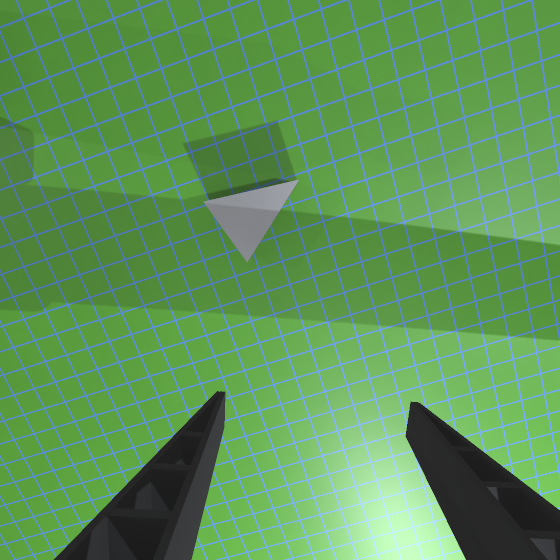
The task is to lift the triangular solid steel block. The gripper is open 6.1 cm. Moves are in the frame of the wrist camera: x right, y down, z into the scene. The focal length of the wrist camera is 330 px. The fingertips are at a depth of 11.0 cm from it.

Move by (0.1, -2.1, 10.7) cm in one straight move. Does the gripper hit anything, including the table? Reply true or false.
false

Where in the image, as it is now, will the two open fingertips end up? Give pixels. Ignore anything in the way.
(253, 312) and (345, 318)

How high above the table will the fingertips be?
1.4 cm

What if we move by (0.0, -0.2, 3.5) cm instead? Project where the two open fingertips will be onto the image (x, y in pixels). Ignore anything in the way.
(238, 372) and (376, 380)

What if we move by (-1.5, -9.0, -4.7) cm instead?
(104, 34) and (422, 53)
